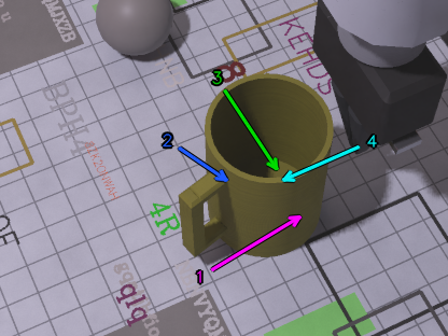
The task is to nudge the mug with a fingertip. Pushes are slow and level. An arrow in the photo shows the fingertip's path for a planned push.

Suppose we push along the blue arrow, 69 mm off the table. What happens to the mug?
It slides, and turns counterclockwise by about 30° (seen from above).

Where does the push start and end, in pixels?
From [179, 148] to [225, 179]
